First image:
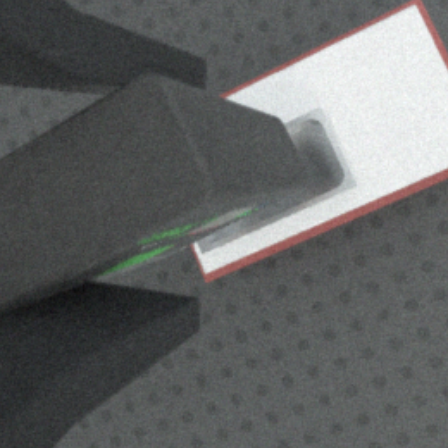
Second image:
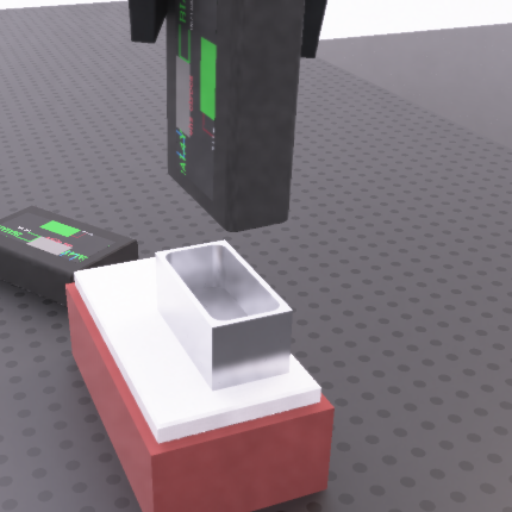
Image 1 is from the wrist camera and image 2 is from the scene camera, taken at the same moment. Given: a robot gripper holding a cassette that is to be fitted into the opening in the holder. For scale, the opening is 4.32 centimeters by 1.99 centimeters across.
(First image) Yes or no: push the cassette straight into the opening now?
No. Swing the cassette's back end 2.3° to the right, pivoting on its tip. Turn it 2.6° clockwise, as seen from its back end. Move the cassette 4.0 mm to the right and 1.4 mm toward the top of the picture. Then slide it straight in.
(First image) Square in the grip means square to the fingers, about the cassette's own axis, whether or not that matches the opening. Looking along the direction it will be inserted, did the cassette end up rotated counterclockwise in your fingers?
Yes
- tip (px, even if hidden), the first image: (216, 188)
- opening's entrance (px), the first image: (260, 181)
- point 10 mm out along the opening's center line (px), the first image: (251, 181)
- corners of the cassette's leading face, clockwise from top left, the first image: (130, 194), (276, 115), (310, 181), (159, 258)
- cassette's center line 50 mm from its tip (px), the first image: (107, 199)
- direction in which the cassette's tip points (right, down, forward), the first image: [0.26, 0.02, 0.97]
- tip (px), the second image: (224, 195)
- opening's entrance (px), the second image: (219, 279)
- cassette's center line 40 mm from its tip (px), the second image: (228, 42)
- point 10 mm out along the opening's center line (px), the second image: (219, 247)
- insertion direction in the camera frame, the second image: [0.01, 0.87, 0.48]
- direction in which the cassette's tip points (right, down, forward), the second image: [-0.01, 0.85, 0.52]
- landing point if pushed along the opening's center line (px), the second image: (223, 286)
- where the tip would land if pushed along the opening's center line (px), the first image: (245, 186)
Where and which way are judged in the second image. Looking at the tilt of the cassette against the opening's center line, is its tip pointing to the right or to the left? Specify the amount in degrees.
left, 1.1°
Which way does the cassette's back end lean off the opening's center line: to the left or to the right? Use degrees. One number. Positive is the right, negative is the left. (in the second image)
+1.1
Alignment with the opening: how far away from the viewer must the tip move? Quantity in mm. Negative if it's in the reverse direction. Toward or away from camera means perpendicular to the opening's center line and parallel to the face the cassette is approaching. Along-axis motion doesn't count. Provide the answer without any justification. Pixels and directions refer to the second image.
+4.1
